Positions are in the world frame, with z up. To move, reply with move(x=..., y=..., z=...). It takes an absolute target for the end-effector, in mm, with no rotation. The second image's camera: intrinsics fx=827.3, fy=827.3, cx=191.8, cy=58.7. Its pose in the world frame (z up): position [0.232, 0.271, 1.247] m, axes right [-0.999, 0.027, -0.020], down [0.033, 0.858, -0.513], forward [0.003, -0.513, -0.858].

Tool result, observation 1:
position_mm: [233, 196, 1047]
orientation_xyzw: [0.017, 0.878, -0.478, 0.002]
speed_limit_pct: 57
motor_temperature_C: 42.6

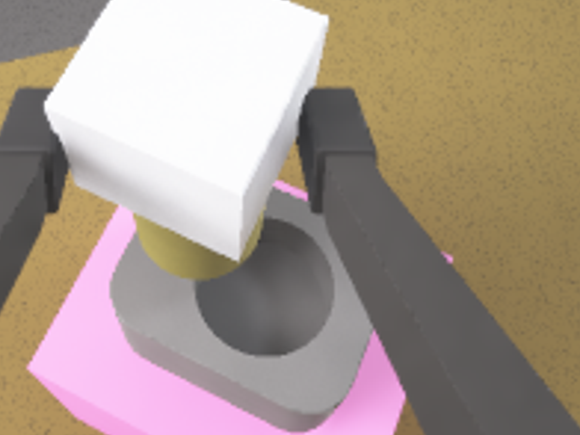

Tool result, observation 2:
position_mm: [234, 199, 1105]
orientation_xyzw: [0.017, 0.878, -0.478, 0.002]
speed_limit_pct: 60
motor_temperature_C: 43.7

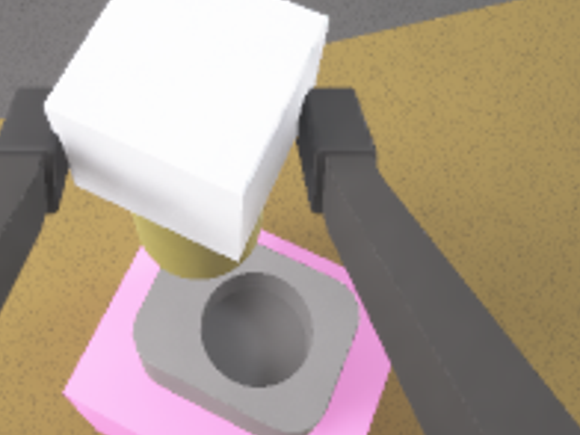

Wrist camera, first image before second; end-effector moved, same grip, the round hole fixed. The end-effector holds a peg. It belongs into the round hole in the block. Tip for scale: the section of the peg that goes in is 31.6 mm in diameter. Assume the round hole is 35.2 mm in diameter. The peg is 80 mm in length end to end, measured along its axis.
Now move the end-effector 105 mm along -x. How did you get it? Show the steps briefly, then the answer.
Now at [234, 199, 1105]
Move by [-105, 0, 0]
x: 234 - 105 = 129
y: 199 + 0 = 199
z: 1105 + 0 = 1105
So: move(x=129, y=199, z=1105)
